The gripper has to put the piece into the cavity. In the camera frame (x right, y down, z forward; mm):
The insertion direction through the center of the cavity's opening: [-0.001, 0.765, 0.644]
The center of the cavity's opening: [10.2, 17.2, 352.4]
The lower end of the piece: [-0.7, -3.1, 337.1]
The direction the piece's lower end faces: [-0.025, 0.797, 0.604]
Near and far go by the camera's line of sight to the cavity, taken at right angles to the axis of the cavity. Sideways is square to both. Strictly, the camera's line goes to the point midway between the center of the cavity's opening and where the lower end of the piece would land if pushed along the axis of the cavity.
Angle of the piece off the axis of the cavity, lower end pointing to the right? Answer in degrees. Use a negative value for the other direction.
-1

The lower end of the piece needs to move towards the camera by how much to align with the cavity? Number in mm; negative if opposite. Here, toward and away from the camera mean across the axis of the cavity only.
1

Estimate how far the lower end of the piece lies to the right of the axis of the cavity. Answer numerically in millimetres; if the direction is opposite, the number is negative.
-11

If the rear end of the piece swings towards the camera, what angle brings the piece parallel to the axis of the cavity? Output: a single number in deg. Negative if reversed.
3
